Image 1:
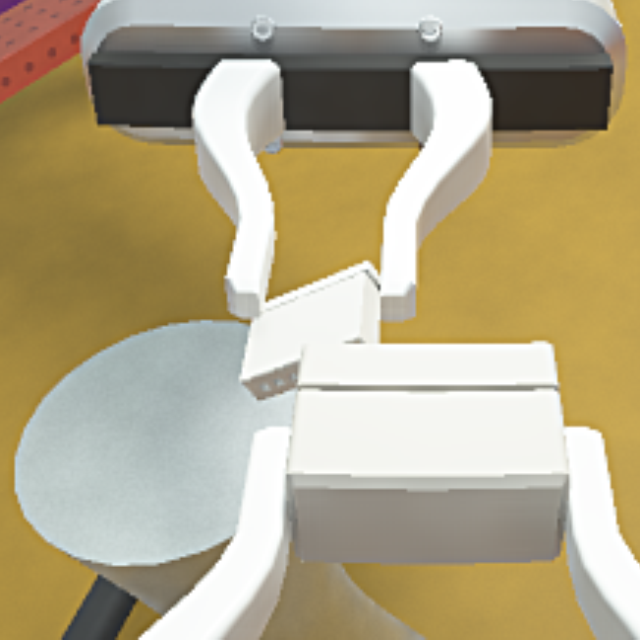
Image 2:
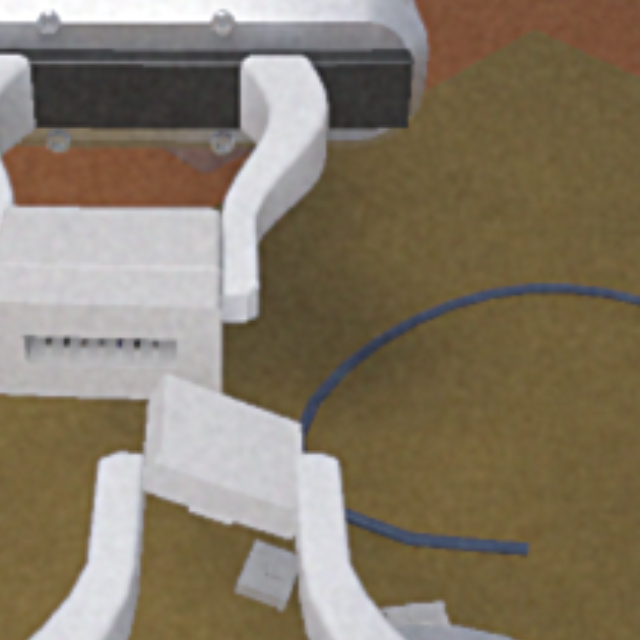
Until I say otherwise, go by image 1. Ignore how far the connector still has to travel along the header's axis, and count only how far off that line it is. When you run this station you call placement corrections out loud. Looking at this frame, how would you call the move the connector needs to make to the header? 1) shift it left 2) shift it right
2
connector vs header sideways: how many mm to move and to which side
16.9 mm, right
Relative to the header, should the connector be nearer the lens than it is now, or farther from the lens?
Nearer
